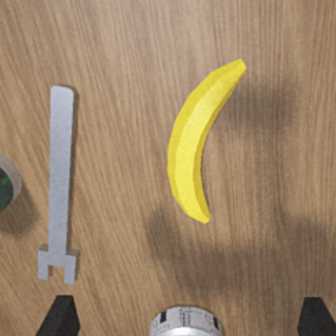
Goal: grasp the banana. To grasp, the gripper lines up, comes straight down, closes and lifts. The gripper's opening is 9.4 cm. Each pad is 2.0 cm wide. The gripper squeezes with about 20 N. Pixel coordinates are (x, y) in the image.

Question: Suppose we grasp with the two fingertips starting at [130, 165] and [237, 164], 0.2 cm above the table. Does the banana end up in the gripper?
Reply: Yes.
